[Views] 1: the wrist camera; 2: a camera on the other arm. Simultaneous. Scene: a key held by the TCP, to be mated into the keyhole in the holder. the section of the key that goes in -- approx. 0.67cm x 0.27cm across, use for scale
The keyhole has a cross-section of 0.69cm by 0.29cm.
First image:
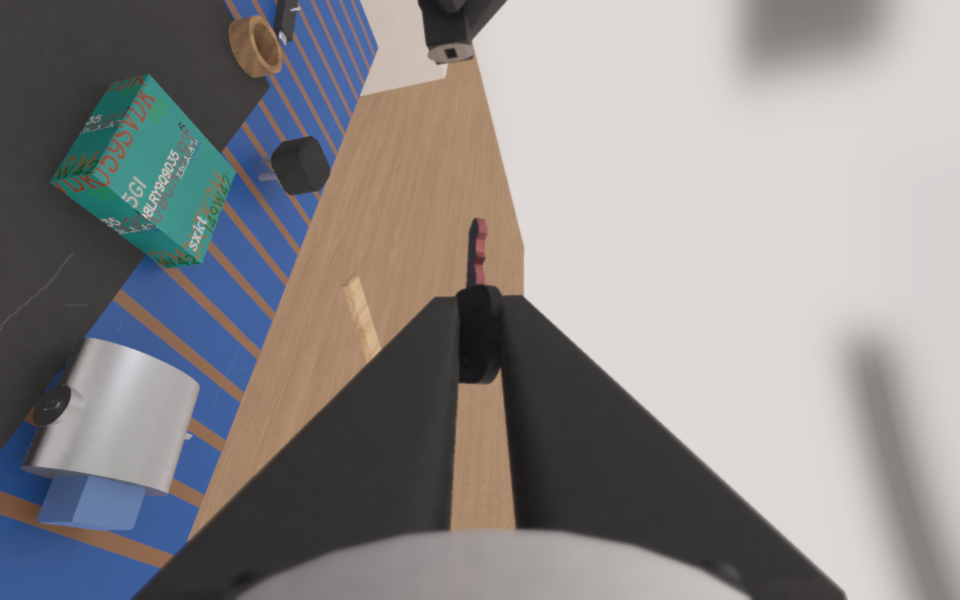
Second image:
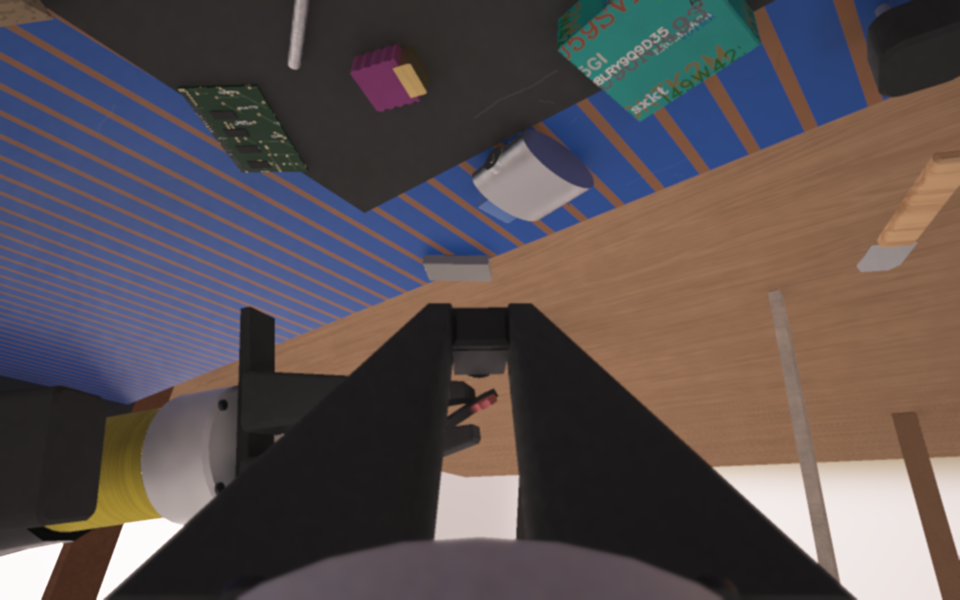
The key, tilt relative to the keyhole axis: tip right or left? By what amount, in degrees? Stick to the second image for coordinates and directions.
right, 17°

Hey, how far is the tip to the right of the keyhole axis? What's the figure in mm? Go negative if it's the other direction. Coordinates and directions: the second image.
6

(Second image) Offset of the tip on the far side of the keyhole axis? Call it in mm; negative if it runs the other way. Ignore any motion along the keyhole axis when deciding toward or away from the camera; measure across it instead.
-1

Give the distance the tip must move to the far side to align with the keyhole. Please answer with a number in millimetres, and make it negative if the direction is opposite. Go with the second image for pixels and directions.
1

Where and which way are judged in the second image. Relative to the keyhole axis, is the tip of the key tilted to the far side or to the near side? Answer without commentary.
near side

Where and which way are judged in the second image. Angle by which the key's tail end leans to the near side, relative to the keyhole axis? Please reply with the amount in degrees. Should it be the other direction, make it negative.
-5

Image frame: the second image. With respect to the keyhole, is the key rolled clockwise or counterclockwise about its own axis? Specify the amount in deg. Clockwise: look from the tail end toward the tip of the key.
clockwise, 34°

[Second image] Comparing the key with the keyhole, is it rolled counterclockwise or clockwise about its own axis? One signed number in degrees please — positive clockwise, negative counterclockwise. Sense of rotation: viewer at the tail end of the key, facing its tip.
34

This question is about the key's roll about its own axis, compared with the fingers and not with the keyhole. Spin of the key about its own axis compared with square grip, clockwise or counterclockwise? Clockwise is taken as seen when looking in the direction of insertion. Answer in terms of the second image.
clockwise

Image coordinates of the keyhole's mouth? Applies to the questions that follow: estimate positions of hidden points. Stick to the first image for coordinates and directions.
[450, 53]

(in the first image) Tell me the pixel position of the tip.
[478, 219]

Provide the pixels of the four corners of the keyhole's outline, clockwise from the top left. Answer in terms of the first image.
[443, 49], [454, 47], [458, 57], [447, 58]

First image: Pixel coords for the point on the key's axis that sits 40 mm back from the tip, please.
[472, 360]

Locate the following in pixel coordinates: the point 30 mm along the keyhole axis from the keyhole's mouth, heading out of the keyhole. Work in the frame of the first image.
[464, 167]

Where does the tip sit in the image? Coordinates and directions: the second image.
[491, 400]

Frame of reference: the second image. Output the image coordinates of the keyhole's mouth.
[478, 357]

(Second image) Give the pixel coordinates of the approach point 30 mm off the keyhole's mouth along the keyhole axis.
[476, 386]

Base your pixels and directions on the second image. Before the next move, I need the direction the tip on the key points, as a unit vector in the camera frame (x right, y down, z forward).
[0.30, -0.30, -0.91]

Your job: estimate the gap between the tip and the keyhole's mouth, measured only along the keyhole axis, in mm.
44 mm

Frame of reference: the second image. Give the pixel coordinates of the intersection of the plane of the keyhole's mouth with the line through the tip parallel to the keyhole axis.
[498, 362]

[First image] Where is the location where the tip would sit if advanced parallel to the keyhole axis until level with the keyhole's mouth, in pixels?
[460, 60]

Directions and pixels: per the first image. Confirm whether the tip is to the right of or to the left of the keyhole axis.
right
